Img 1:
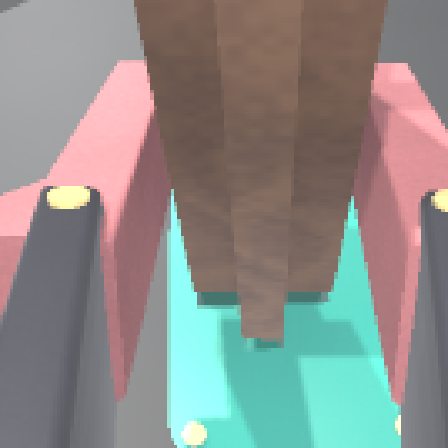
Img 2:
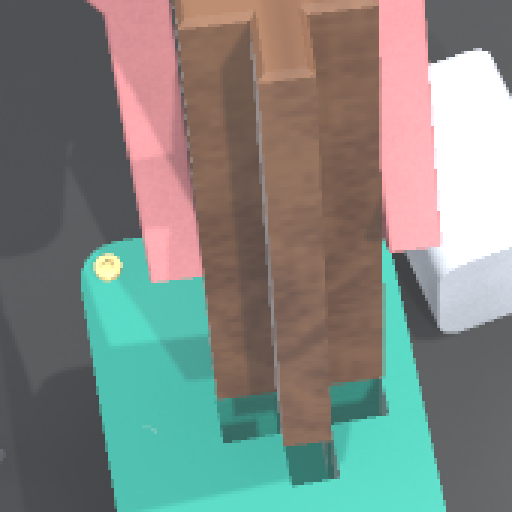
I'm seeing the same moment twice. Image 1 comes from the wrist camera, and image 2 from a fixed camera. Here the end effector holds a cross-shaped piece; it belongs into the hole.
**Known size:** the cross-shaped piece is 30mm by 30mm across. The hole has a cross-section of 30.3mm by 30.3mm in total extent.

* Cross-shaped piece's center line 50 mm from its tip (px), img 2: (289, 238)
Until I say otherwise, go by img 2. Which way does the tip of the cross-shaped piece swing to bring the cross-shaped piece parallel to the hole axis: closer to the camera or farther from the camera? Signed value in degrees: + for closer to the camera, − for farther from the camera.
+1
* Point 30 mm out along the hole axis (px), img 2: (295, 331)
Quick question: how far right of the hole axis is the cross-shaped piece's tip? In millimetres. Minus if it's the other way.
-0.2
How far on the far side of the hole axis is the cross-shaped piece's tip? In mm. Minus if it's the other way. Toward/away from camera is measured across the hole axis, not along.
+1.6
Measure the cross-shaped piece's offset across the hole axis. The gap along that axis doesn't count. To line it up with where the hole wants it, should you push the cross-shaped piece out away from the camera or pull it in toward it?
Pull in
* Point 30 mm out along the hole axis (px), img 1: (263, 237)
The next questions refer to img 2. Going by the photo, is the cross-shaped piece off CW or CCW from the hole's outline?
It's off 3° CW.
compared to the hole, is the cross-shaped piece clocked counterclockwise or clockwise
clockwise
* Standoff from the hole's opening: 11.9 mm
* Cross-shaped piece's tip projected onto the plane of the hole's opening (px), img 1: (262, 293)
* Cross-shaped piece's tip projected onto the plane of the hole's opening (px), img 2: (300, 398)
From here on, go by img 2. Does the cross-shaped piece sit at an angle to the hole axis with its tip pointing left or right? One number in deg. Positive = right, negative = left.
-1
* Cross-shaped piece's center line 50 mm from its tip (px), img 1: (262, 169)
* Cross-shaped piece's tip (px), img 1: (263, 275)
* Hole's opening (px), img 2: (302, 406)
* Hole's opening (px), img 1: (262, 287)
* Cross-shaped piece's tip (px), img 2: (297, 369)
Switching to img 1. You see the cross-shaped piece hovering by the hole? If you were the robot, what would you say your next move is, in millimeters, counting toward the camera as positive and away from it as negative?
-1.6 mm
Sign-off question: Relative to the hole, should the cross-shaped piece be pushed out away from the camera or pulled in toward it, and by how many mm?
Out away from the camera, 1.6 mm
